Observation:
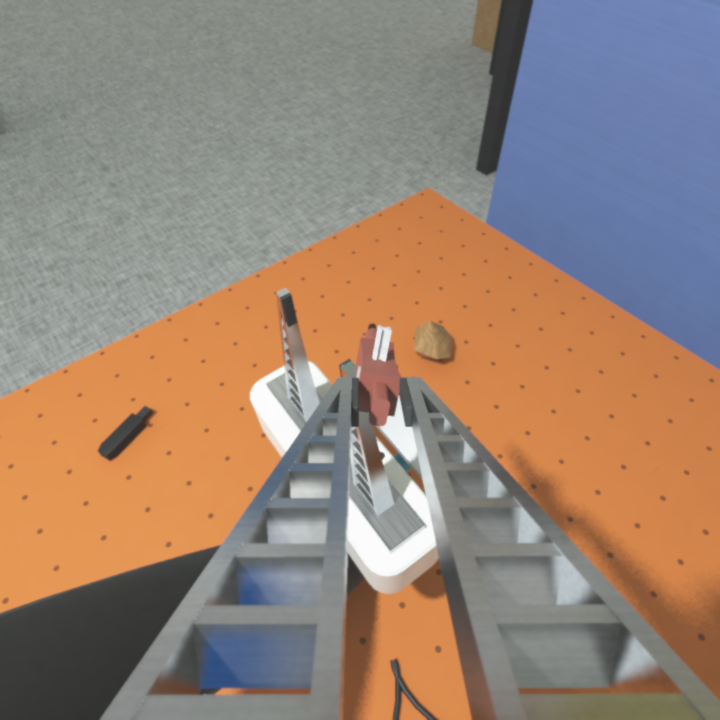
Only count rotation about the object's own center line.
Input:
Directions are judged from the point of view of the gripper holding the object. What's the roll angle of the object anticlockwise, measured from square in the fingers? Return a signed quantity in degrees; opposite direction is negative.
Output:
-9.6
